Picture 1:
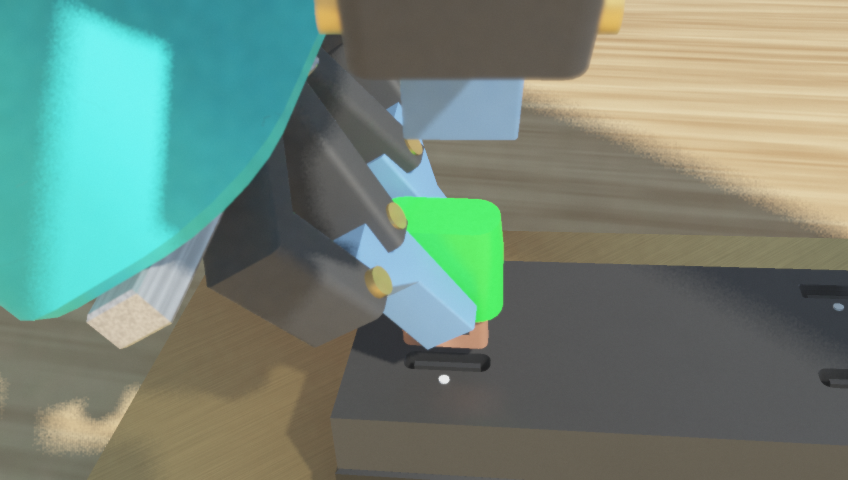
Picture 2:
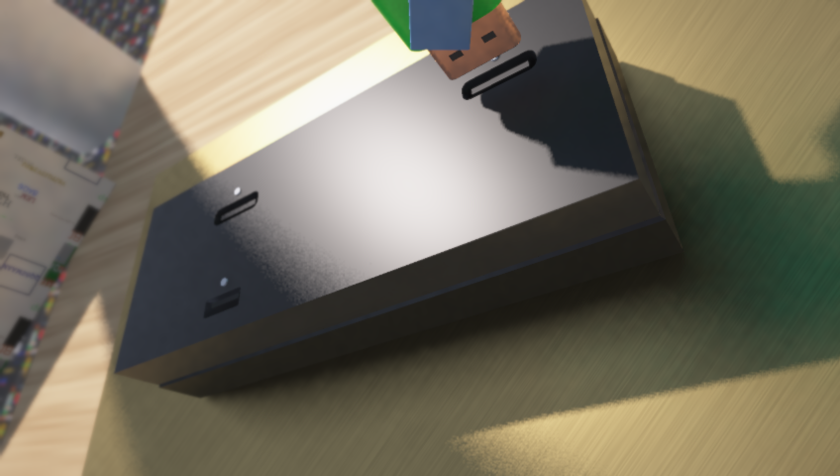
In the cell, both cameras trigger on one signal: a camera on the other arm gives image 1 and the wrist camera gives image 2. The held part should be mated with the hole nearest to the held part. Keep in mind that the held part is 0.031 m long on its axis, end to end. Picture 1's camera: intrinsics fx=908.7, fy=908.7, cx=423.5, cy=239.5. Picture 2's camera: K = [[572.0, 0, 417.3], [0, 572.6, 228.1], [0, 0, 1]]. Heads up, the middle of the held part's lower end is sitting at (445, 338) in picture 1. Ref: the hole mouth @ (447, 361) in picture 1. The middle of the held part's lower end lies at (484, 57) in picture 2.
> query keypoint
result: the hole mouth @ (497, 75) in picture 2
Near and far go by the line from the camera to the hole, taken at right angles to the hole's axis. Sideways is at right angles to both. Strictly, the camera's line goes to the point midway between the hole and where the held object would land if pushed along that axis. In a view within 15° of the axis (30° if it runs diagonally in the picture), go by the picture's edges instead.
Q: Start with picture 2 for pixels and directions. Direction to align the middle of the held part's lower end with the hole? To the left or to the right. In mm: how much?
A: 0.0 mm

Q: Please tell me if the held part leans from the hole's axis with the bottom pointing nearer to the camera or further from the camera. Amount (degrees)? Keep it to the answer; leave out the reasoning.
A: Nearer, 9 deg

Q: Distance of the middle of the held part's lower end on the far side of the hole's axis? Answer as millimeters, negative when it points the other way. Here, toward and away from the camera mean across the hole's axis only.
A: 0.0
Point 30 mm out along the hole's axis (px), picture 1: (440, 231)
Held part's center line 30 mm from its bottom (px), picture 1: (439, 220)
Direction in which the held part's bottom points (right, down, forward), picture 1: [0.05, 0.74, 0.67]
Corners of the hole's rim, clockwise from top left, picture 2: (460, 84), (533, 46), (538, 65), (462, 103)
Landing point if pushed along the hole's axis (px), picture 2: (497, 75)
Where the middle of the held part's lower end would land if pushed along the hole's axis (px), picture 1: (447, 361)

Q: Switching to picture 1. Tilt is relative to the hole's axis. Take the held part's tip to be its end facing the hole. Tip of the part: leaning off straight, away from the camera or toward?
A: Away

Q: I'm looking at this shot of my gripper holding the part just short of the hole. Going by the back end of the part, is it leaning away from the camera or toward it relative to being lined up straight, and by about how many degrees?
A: Toward the camera, 9°
